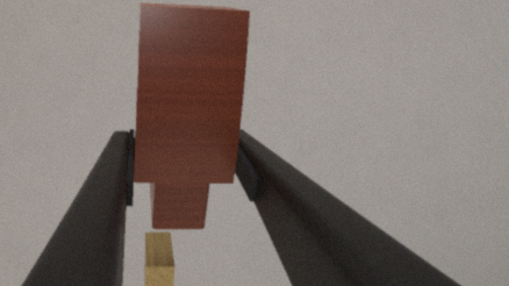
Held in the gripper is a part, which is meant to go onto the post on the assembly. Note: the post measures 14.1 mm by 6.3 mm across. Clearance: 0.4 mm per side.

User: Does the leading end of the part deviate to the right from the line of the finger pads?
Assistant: no

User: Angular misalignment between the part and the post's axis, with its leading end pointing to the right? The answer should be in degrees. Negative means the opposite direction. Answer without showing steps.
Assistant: -2

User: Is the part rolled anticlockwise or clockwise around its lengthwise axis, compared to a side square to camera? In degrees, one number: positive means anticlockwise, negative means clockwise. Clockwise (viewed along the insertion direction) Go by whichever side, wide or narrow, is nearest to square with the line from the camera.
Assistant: 7

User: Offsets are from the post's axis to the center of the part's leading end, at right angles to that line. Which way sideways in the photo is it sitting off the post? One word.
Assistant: right

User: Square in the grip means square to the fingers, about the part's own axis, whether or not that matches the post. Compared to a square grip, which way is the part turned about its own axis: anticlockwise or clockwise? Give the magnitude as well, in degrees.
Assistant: 0 degrees
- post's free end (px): [158, 248]
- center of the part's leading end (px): [174, 207]
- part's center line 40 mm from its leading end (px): [187, 26]
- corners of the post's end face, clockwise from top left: [144, 232], [170, 231], [174, 266], [145, 267]
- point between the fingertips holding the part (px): [178, 138]
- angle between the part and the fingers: 90 degrees
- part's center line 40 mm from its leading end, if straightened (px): [180, 25]
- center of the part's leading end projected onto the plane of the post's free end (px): [172, 249]
